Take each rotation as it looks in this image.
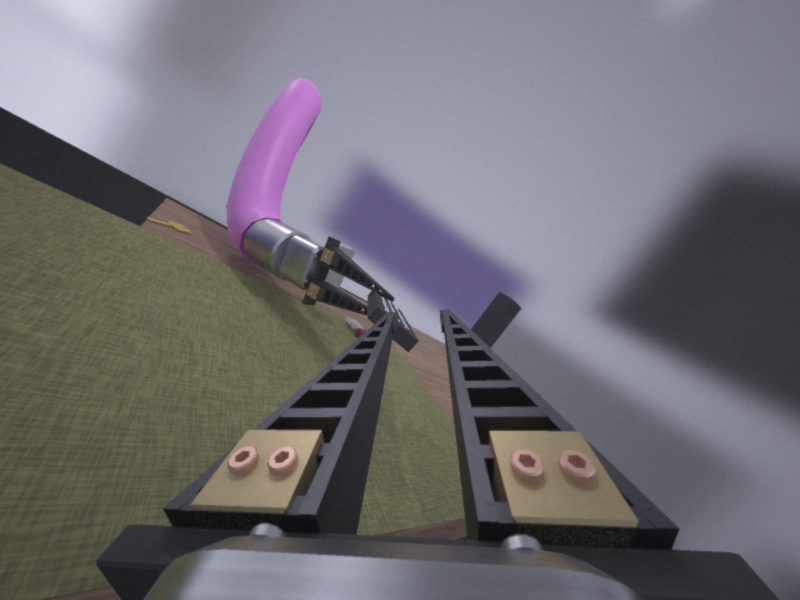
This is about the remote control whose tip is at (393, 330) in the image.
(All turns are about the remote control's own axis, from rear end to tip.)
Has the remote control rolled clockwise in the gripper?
yes

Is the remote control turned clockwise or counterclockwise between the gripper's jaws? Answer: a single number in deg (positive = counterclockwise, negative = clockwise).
-18
